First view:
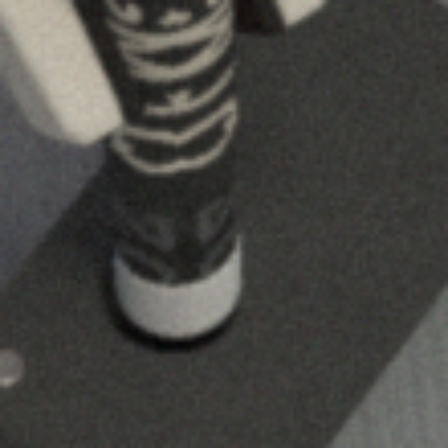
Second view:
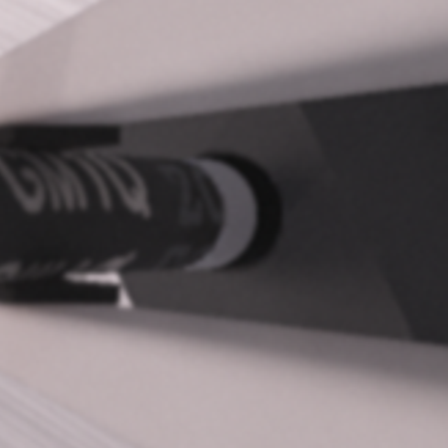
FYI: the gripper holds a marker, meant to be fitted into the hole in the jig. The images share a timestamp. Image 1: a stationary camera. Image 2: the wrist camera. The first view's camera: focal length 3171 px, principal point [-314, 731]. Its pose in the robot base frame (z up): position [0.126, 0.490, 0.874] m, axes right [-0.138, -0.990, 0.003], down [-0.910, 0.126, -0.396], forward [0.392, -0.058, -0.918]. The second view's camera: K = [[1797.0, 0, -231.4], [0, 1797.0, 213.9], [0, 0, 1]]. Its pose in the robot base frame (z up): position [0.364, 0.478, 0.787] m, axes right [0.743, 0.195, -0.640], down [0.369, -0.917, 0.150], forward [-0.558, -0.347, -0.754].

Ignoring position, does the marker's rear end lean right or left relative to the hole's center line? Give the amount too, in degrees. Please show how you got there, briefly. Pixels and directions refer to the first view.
Leading end at [178, 287]
30 mm back along its center line: [169, 118]
If it were straight, that would be at [226, 116]
The difference has a component of 54.1 px left
At about 10.87 px/mm, that's 54.1 / 10.87 = 5.0 mm
Its rear end leans asin(5.0 / 30) = 10° that way, so its leading end points right
Final answer: 10° left

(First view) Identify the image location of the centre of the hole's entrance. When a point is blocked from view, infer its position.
[169, 291]

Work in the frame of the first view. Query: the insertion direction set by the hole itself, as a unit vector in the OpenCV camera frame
[0.00, 0.40, 0.92]

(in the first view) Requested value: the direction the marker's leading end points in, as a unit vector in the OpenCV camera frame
[0.17, 0.39, 0.90]

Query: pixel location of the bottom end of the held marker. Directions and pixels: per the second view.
[207, 214]

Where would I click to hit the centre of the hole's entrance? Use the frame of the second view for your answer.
[225, 211]

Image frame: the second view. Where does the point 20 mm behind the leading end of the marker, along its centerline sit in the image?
[135, 214]

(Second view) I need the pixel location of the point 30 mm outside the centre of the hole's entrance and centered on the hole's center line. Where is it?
[96, 254]

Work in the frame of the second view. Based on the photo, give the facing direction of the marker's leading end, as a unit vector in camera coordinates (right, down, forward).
[0.58, 0.00, 0.82]

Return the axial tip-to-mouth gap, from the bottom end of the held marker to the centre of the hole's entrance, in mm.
2.4

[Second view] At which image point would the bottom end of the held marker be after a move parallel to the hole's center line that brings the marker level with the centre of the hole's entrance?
[216, 211]

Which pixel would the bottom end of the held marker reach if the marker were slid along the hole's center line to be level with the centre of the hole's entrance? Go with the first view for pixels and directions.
[175, 300]
